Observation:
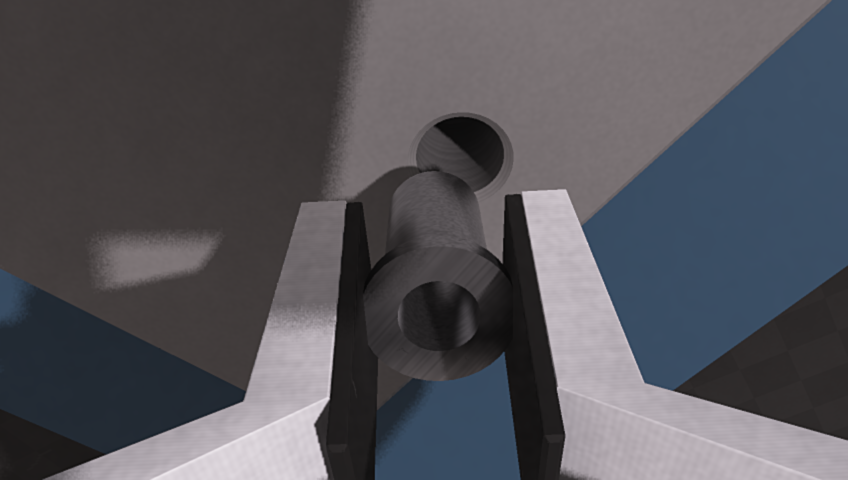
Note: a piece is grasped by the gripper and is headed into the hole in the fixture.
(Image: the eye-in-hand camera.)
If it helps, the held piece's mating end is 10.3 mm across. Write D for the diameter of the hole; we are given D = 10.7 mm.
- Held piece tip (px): [434, 213]
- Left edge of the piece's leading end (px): [389, 217]
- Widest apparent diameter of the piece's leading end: 91 px
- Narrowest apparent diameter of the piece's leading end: 82 px
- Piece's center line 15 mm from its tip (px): [437, 279]
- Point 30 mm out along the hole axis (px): [481, 327]
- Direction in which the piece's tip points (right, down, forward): [-0.01, -0.45, 0.89]
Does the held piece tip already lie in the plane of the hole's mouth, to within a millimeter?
No
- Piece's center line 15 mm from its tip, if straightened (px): [439, 297]
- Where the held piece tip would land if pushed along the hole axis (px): [432, 177]
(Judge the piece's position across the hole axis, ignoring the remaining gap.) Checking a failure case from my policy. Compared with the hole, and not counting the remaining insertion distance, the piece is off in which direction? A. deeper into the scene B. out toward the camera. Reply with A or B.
A
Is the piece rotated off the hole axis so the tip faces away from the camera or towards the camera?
Away
